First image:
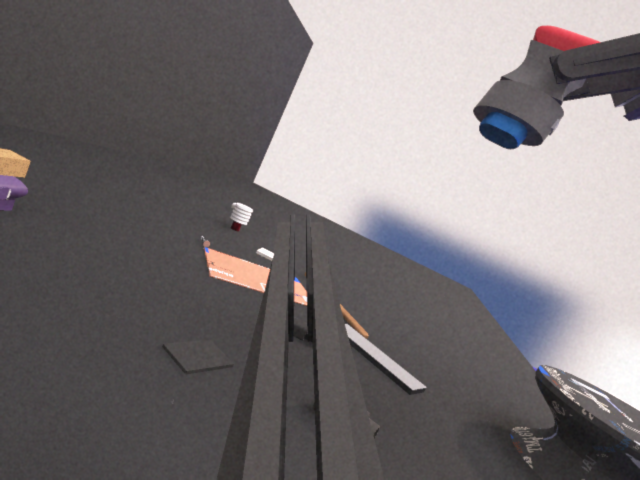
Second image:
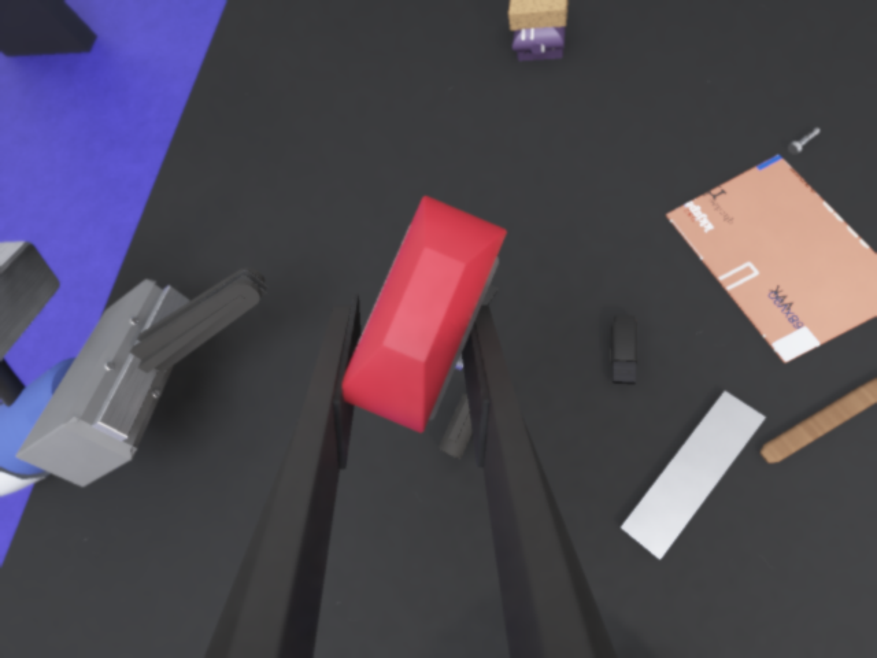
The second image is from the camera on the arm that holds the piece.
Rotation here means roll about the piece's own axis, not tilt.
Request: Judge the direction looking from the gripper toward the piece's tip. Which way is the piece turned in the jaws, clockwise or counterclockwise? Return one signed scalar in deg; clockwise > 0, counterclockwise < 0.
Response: +23

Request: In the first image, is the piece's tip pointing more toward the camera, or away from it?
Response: toward
